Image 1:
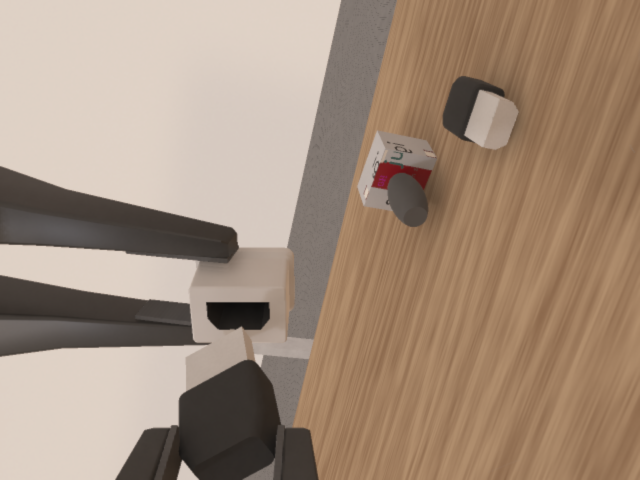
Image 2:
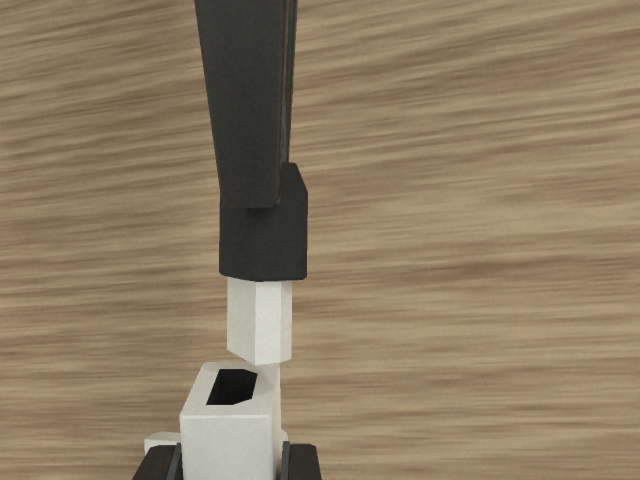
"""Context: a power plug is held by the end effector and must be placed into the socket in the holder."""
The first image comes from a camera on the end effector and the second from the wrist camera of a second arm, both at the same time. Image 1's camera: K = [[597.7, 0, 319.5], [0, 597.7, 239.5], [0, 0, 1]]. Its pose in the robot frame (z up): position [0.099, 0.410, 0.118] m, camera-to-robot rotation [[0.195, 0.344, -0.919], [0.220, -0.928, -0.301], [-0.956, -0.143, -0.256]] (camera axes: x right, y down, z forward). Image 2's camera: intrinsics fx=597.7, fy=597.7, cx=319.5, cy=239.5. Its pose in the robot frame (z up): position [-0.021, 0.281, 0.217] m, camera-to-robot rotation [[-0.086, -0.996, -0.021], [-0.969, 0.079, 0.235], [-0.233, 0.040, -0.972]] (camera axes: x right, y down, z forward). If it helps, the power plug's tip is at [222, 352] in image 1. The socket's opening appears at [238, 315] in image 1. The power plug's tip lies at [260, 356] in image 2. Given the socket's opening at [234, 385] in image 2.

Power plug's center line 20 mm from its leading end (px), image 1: [227, 400]
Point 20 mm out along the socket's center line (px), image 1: [229, 357]
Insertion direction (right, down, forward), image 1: [-0.01, -0.42, 0.91]
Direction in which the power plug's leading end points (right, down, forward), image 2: [-0.01, 1.00, 0.01]
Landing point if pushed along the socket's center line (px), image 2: [261, 393]
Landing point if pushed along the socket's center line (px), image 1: [226, 334]

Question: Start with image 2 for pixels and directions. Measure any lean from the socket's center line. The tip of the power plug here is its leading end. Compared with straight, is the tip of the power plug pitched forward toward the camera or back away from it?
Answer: The tip is pitched forward toward the camera.

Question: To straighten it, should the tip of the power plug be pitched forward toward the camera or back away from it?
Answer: The tip should be pitched back away from the camera.

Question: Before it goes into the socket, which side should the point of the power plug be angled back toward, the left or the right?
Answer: It should be angled back toward the right.

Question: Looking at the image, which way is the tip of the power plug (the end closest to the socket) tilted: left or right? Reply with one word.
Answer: left

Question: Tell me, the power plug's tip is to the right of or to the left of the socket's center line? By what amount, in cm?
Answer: 0.6 cm right

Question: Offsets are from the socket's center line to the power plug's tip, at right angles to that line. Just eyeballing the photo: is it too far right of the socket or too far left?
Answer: It's too far right.

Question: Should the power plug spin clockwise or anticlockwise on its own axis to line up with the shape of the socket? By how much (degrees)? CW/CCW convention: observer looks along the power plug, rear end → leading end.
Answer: 26.8° clockwise

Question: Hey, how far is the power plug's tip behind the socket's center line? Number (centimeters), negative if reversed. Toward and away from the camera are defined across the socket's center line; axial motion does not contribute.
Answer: -0.5

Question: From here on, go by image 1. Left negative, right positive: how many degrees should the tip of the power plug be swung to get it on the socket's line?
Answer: 11.6°

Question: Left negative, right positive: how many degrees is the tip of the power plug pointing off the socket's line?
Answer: -11.6°
